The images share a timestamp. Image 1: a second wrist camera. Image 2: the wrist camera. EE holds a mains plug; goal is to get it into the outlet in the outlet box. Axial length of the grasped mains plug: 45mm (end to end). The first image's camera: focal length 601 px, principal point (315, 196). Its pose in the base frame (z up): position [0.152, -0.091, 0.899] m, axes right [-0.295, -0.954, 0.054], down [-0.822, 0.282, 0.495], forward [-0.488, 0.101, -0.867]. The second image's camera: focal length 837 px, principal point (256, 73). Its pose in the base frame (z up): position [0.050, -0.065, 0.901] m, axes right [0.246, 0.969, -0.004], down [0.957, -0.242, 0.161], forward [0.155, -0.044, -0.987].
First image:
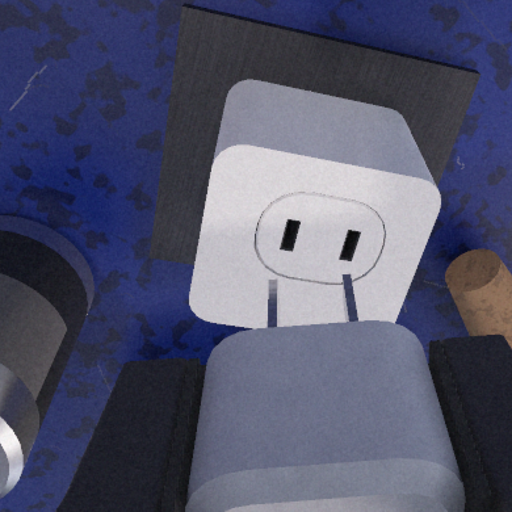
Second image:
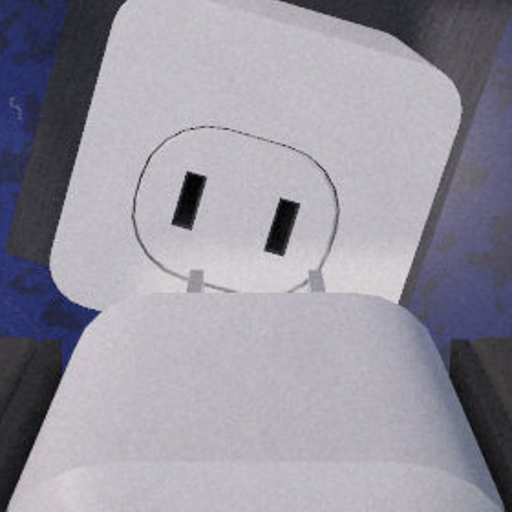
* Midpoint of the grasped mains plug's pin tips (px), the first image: (310, 290)
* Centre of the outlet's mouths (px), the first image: (320, 240)
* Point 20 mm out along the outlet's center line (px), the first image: (327, 303)
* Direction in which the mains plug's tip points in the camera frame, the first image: [-0.05, -0.48, 0.88]
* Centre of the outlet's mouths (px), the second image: (235, 214)
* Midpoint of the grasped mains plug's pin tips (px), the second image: (255, 295)
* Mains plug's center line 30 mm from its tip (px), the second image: (255, 474)
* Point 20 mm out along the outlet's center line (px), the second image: (230, 275)
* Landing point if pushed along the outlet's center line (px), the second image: (256, 233)
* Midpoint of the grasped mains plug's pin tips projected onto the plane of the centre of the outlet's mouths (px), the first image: (306, 230)

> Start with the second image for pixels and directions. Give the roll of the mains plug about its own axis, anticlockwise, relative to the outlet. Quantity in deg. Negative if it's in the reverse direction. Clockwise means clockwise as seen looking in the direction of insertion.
17

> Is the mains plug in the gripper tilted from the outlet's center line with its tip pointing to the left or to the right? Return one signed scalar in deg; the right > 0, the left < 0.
0

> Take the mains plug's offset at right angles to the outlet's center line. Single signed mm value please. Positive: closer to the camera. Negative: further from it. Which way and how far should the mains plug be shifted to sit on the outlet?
2.6

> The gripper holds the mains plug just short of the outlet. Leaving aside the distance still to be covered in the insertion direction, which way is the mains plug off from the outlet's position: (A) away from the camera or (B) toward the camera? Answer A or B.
A

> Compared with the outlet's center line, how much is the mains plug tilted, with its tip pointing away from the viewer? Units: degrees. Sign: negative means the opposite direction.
-1

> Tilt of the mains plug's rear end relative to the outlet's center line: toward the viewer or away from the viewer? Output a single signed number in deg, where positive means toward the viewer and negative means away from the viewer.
-1
